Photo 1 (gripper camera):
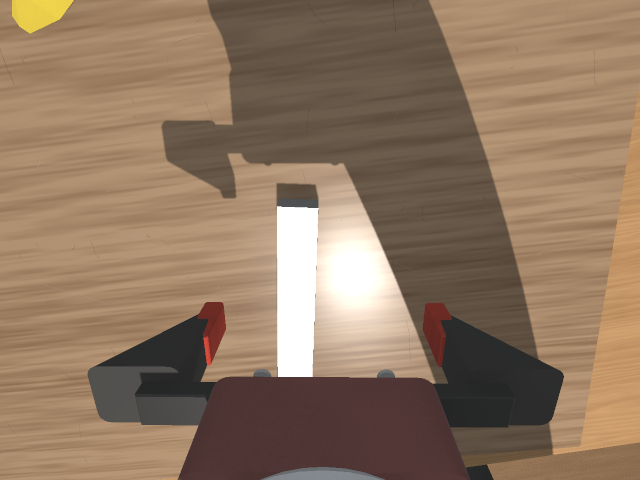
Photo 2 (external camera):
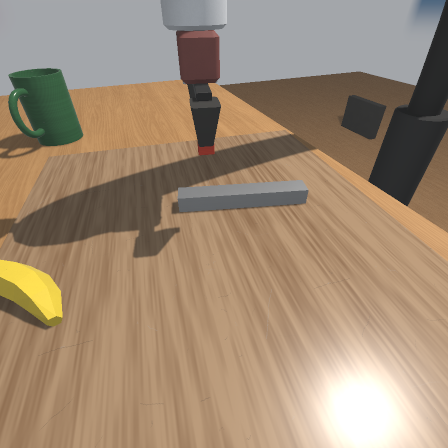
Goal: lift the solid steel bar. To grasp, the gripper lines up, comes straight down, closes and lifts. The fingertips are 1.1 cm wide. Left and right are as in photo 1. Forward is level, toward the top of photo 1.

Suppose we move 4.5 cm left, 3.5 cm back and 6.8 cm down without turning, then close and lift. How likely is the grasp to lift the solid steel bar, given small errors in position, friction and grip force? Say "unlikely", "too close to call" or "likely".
too close to call

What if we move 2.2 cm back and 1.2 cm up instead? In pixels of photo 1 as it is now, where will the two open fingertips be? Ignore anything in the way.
(222, 379) and (425, 380)

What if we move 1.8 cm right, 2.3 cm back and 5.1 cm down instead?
(282, 302) and (428, 303)

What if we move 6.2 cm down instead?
(252, 256) and (396, 256)

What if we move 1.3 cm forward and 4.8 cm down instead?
(245, 245) and (403, 245)
